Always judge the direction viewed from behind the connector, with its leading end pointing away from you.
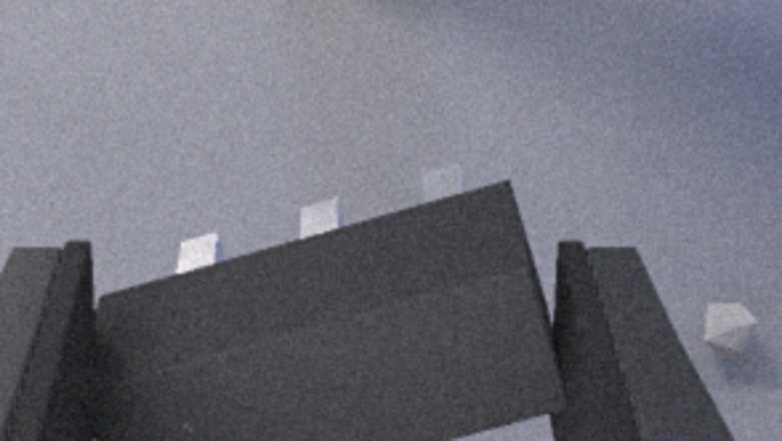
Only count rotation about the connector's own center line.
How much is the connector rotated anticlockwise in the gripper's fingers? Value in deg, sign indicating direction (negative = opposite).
17
